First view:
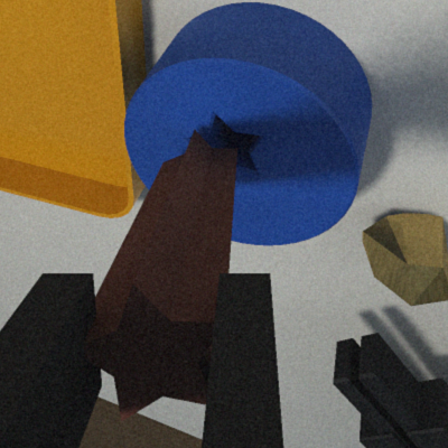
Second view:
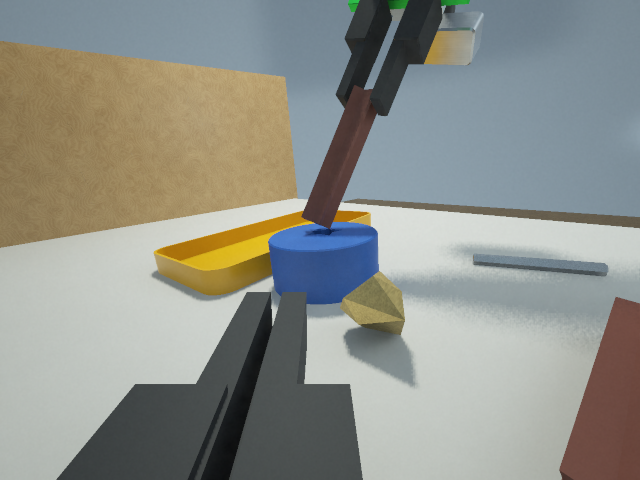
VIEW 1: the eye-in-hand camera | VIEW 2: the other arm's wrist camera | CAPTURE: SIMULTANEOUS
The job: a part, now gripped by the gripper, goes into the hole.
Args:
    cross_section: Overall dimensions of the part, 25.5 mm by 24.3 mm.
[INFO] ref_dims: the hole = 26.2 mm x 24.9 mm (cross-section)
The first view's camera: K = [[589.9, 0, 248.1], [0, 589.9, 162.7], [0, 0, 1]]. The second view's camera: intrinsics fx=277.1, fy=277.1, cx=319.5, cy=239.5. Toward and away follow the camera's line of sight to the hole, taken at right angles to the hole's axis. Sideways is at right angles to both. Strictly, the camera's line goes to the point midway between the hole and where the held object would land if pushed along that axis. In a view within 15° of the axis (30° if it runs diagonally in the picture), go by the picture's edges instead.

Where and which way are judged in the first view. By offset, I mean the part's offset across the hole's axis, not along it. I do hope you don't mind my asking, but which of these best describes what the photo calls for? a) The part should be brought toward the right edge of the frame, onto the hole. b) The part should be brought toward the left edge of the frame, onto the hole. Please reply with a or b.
a
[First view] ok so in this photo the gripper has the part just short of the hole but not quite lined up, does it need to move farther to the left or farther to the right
farther to the right
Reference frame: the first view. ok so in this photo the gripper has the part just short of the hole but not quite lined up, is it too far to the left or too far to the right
too far to the left
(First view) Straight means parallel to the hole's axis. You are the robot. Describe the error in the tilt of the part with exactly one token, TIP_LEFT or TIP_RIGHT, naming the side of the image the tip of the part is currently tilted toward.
TIP_LEFT
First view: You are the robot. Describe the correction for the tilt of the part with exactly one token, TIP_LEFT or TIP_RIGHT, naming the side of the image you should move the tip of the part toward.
TIP_RIGHT
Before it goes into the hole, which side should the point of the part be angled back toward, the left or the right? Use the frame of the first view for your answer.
It should be angled back toward the right.
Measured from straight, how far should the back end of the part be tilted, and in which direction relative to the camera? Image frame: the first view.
29.9°, away from the camera
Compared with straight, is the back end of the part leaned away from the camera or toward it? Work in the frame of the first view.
Toward the camera
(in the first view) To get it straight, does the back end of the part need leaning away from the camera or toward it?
Away from the camera
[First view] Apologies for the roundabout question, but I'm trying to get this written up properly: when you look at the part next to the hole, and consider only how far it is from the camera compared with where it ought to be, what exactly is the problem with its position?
It's too far from the camera
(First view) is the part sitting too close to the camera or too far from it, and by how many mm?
too far from the camera, 5 mm
